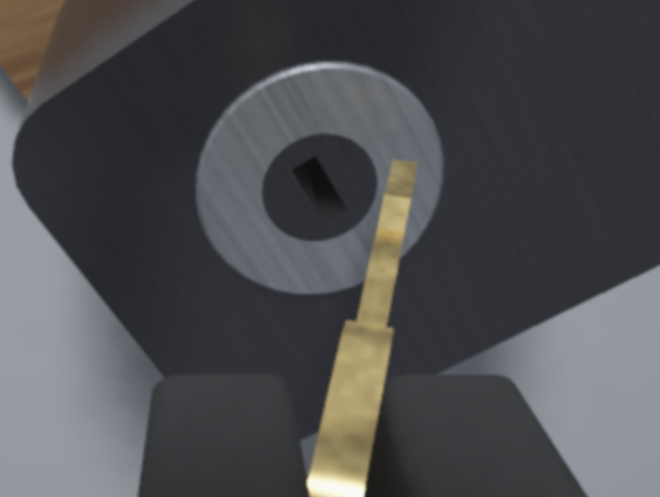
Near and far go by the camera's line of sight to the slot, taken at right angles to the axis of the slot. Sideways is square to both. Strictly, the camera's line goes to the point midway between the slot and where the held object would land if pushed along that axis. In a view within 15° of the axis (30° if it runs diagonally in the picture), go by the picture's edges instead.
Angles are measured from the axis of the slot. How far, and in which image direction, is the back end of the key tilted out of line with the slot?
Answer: 21° to the left
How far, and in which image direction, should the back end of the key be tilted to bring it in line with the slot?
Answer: 21° to the right
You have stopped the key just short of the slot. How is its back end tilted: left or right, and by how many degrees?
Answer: Left, 21°
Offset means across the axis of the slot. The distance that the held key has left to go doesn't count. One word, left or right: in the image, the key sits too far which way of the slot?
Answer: right
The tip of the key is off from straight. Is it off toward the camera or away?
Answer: toward
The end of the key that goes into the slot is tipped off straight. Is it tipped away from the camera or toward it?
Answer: toward
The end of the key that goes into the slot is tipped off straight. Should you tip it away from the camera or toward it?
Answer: away
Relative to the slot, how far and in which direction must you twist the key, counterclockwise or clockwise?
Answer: Twist it 33° counterclockwise.
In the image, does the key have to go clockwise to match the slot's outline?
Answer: No.
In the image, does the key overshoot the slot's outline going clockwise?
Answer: Yes.
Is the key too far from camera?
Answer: No
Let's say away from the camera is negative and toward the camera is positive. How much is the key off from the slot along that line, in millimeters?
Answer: +1 mm
